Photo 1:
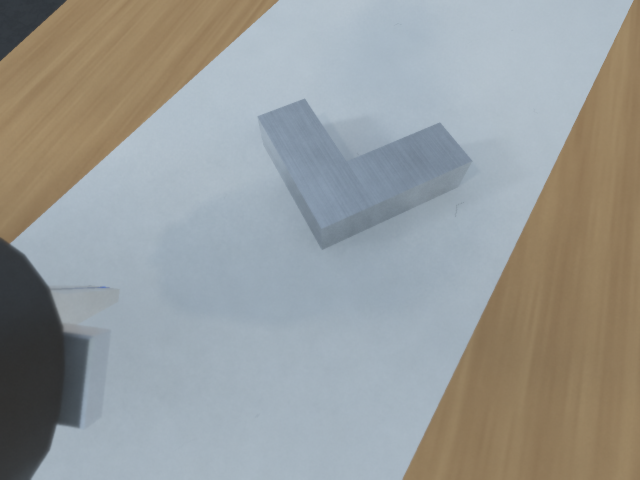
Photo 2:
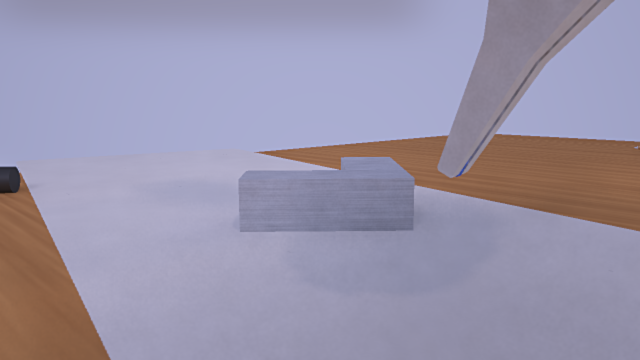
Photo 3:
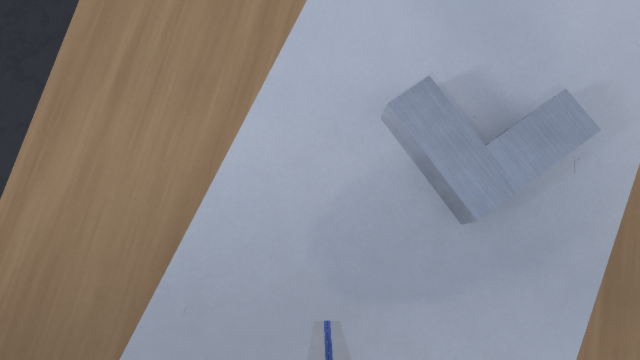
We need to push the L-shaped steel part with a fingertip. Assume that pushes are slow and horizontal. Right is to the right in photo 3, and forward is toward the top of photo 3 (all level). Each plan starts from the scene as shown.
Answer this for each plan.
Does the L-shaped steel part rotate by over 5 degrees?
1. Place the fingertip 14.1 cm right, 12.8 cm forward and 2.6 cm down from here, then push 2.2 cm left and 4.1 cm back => Yes
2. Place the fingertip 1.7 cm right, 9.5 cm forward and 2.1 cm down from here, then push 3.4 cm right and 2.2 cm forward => Yes
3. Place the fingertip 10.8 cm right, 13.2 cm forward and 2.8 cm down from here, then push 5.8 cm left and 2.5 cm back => Yes
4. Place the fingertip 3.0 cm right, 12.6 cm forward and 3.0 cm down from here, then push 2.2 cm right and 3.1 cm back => Yes
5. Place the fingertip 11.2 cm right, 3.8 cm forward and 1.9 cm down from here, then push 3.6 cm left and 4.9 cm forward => Yes
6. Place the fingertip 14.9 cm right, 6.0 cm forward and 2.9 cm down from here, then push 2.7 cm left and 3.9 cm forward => Yes
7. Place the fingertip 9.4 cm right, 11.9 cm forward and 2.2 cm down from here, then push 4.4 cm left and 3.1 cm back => Yes
